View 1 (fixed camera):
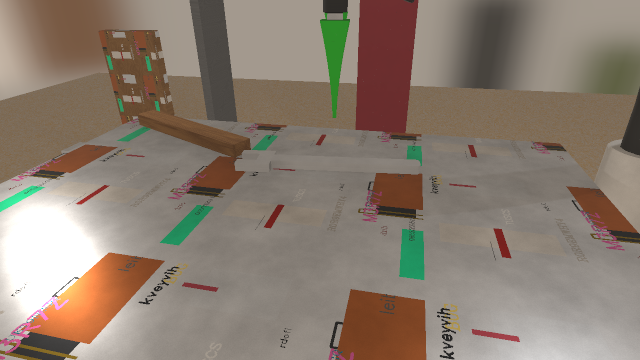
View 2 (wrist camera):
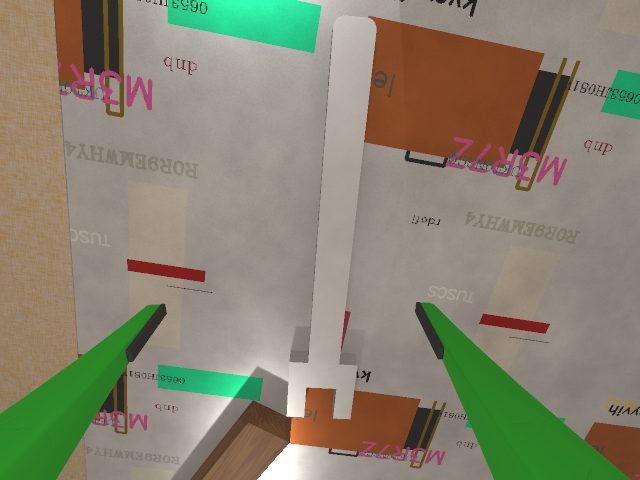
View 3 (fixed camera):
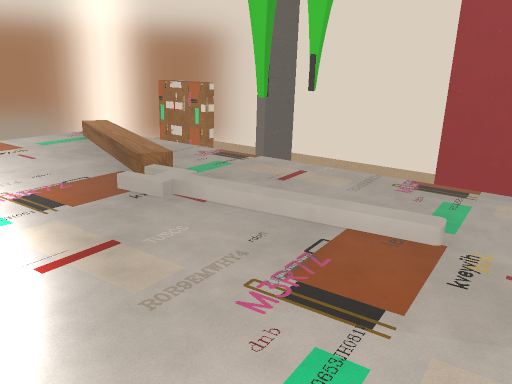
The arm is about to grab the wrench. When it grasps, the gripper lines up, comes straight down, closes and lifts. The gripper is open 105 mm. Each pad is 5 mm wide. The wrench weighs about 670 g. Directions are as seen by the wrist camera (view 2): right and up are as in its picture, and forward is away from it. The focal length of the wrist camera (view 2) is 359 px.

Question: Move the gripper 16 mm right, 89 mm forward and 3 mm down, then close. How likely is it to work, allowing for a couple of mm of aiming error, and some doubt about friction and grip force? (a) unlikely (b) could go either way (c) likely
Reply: c
